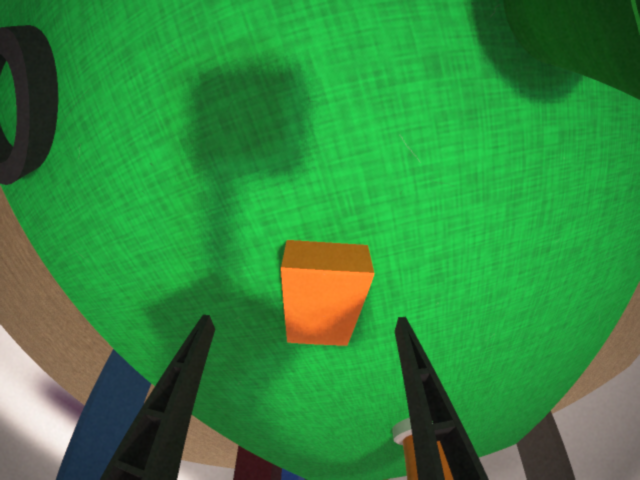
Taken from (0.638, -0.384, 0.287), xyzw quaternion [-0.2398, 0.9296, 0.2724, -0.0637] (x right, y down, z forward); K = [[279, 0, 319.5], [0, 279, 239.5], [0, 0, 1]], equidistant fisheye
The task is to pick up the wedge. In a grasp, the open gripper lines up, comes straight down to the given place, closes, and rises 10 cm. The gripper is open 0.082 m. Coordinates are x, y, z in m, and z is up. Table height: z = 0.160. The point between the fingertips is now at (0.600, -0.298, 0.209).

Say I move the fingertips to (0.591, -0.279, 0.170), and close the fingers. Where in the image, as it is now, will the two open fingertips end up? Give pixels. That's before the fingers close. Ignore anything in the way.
(238, 296) and (376, 296)

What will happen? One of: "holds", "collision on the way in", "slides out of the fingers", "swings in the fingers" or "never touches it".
holds

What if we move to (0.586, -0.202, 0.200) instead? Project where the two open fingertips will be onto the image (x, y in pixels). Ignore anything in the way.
(208, 388) and (320, 396)
